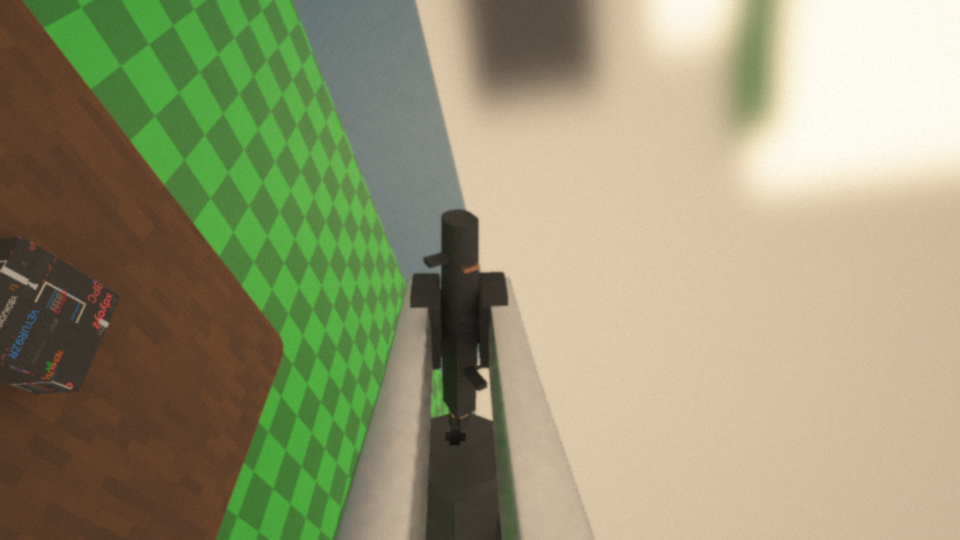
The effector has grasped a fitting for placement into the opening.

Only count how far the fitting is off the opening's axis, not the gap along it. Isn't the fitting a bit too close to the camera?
Yes
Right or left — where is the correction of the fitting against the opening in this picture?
Left
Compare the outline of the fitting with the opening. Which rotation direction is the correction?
Clockwise
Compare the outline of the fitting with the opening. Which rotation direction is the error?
Counterclockwise
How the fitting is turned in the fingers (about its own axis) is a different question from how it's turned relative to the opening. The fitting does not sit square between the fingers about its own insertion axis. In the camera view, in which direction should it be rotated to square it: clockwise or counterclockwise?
Clockwise
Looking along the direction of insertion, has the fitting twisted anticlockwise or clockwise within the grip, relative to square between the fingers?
anticlockwise
